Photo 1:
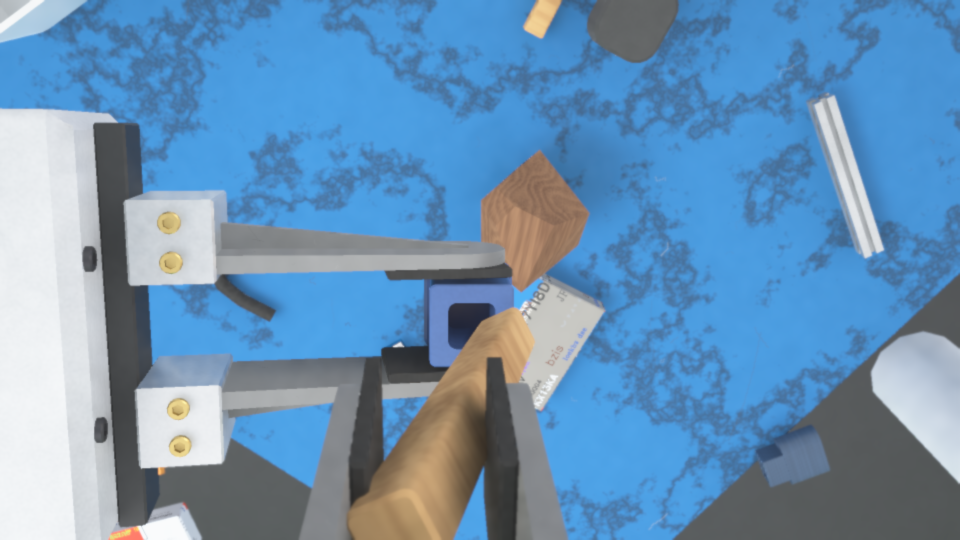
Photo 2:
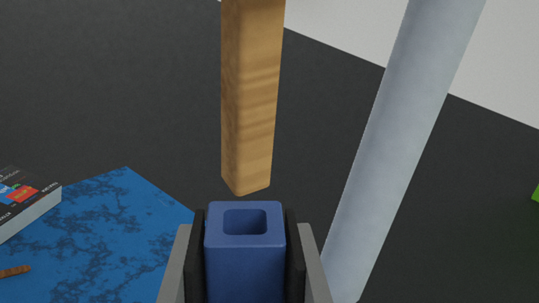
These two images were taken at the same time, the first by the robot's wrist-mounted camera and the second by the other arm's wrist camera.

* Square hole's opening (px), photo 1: (471, 326)
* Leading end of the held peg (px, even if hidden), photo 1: (507, 333)
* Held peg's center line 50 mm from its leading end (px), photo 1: (460, 418)
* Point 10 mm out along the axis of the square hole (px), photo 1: (473, 337)
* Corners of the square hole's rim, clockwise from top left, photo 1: (448, 302), (495, 302), (495, 349), (447, 349)
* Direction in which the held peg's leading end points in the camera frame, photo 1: [0.17, -0.19, 0.97]
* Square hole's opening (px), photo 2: (245, 221)
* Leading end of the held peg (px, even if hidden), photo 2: (245, 180)
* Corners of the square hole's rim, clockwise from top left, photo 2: (223, 209), (266, 208), (267, 234), (222, 235)
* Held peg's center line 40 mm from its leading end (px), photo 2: (251, 27)
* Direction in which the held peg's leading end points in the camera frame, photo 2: [-0.06, 0.76, 0.65]
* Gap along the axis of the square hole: 6.8 mm
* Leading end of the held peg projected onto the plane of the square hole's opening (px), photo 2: (245, 204)
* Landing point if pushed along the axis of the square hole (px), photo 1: (504, 326)

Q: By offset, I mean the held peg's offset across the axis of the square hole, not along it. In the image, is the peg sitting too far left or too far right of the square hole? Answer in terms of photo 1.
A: Right

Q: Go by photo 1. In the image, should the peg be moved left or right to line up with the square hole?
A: Left

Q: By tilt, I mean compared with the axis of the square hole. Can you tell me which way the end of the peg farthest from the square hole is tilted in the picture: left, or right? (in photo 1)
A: Left

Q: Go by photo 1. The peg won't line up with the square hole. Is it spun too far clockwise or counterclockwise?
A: It's spun 27° too far counterclockwise.

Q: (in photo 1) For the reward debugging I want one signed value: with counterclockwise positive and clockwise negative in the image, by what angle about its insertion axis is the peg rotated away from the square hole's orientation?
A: 27°

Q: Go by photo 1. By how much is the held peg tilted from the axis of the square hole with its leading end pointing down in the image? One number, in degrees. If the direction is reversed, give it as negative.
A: -2

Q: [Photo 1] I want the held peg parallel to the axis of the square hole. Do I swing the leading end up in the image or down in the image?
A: Down

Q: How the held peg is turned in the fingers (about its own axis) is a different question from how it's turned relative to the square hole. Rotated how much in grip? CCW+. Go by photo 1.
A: +28°

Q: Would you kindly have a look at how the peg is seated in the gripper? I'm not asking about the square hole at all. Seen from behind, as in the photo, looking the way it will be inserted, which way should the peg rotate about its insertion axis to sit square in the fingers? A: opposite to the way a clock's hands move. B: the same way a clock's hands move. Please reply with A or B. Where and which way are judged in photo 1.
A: B

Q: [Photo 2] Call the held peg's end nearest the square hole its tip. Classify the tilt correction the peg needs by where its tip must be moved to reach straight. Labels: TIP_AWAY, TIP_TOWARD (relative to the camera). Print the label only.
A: TIP_TOWARD
